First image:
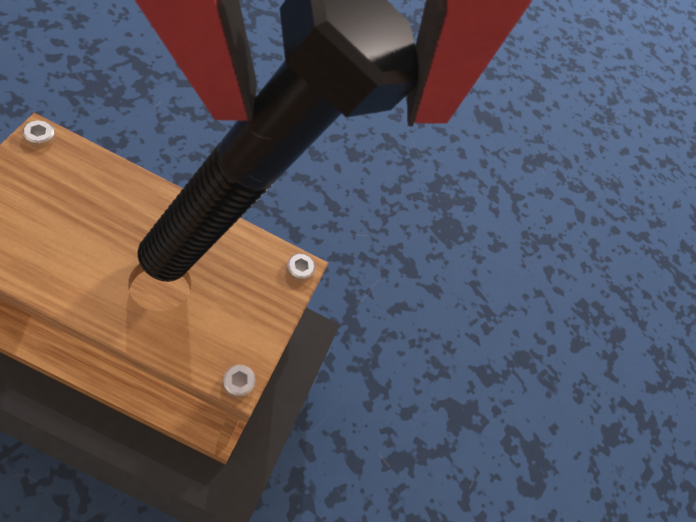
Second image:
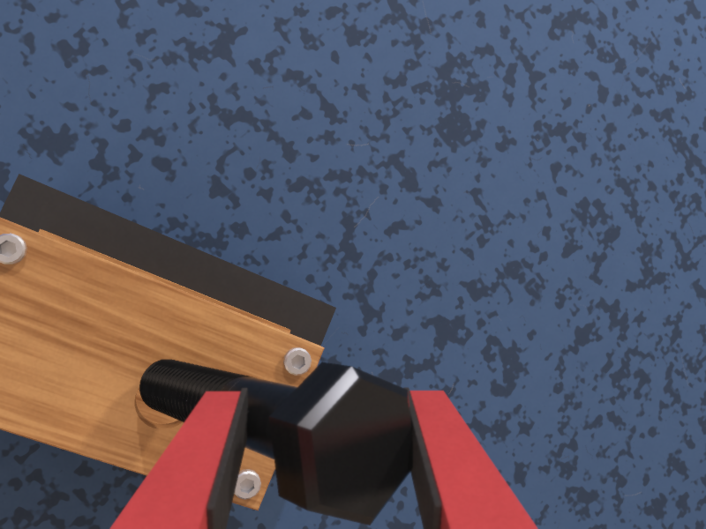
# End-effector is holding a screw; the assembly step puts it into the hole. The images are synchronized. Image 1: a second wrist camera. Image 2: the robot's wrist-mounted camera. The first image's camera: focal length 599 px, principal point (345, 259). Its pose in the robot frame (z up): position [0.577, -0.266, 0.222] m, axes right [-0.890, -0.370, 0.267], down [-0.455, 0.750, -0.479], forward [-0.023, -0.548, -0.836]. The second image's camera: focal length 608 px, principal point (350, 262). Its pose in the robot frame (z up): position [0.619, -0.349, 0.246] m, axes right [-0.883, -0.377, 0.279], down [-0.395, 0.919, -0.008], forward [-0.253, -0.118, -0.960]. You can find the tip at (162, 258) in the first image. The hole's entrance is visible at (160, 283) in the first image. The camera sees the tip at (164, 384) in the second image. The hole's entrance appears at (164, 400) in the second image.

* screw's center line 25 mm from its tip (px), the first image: (212, 201)
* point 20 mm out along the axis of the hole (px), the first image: (161, 237)
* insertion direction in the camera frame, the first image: [-0.27, 0.48, 0.84]
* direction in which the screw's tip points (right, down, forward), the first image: [-0.59, 0.44, 0.68]
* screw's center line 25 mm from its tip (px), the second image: (209, 399)
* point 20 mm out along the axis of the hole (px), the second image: (163, 421)
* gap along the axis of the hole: 3.6 mm
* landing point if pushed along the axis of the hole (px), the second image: (164, 382)
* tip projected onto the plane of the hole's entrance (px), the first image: (162, 266)
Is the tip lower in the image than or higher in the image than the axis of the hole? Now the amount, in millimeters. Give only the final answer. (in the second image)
4.4 mm higher
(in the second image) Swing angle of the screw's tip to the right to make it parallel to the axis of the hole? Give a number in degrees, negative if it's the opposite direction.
21
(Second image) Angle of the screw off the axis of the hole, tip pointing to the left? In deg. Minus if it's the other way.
21
